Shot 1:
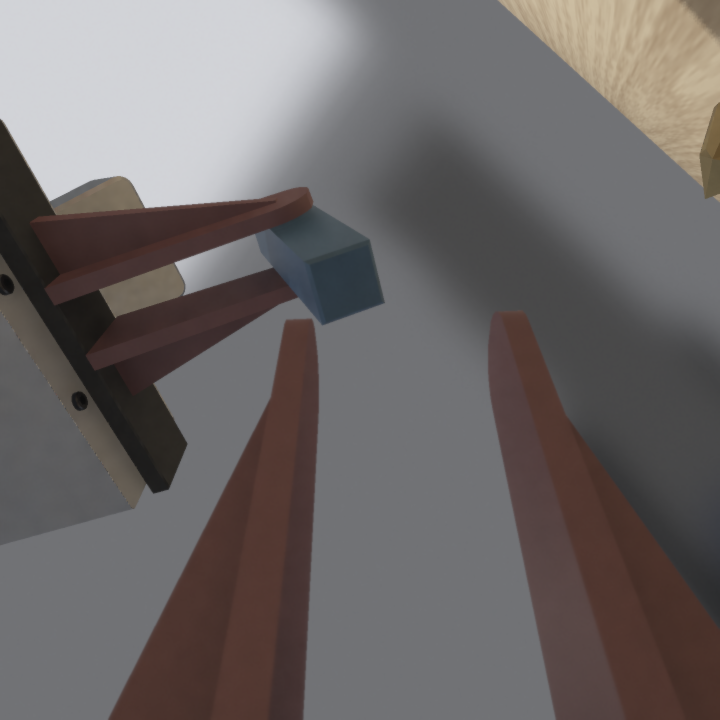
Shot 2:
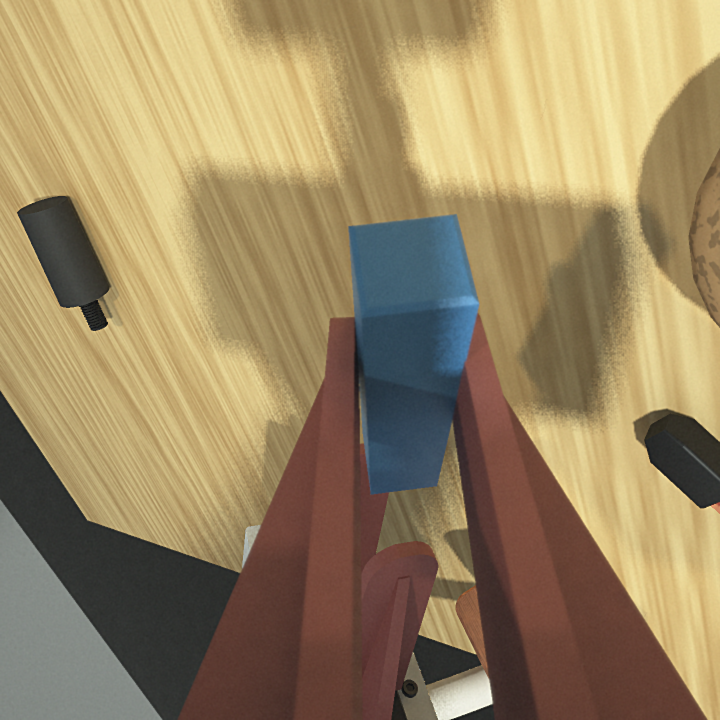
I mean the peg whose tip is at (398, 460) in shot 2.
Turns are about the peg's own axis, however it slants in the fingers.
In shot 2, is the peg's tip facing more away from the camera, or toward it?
away
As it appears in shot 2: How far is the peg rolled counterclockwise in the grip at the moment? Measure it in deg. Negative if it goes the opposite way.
5.8
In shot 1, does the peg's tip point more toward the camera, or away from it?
toward
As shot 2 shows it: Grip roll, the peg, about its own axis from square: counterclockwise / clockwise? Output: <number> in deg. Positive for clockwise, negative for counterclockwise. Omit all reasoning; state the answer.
-5.8
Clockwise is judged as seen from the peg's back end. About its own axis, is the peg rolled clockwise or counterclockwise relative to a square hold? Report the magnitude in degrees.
counterclockwise, 5.8°
